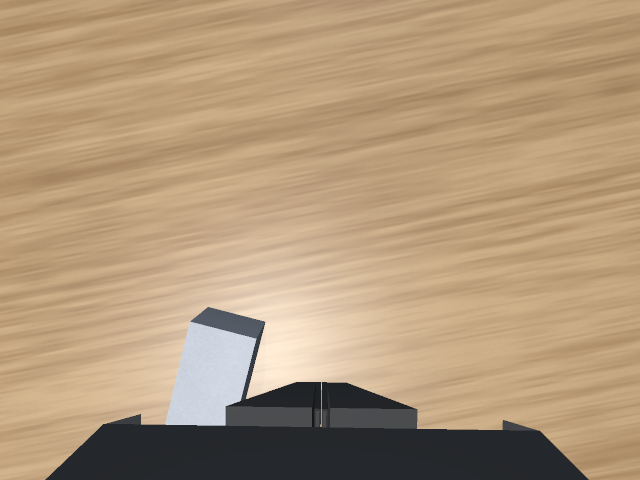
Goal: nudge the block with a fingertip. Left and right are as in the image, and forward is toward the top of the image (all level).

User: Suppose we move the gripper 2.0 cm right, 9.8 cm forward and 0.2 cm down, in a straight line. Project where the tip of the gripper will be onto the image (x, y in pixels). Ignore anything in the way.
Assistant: (380, 119)

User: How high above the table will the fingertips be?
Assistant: 0.8 cm

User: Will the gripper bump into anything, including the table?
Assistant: No.

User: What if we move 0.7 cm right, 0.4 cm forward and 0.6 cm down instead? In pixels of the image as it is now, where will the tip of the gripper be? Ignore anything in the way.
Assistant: (340, 385)
